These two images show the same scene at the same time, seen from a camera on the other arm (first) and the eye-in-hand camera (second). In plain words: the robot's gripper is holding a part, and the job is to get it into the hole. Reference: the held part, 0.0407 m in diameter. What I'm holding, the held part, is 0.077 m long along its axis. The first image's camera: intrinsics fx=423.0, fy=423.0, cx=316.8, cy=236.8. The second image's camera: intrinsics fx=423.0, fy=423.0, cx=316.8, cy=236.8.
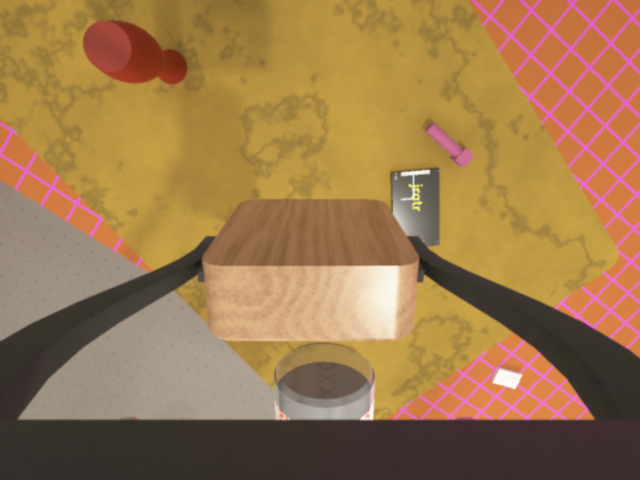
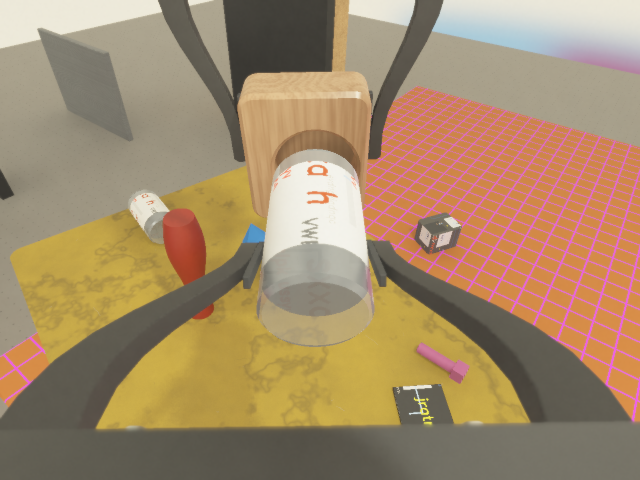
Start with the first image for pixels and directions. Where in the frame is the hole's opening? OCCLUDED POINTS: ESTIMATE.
[324, 284]
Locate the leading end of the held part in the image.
[324, 368]
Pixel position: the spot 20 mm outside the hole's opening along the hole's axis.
[323, 327]
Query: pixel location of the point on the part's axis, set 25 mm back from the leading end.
[324, 417]
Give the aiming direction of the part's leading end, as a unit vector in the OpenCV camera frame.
[0.00, -0.94, -0.33]
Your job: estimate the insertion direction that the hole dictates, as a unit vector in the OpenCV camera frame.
[0.00, -0.94, -0.33]
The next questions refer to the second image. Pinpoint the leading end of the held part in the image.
[315, 184]
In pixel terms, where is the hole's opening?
[315, 170]
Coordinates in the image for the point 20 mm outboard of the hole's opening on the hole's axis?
[315, 192]
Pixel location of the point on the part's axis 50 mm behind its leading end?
[315, 260]
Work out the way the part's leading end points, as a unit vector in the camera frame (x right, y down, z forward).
[0.00, -0.68, 0.73]
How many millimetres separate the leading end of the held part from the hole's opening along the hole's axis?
31 mm
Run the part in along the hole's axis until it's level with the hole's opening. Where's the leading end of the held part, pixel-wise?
[315, 149]
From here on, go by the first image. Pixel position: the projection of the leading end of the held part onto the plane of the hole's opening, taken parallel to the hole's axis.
[324, 299]
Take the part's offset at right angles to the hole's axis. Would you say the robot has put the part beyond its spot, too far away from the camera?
No
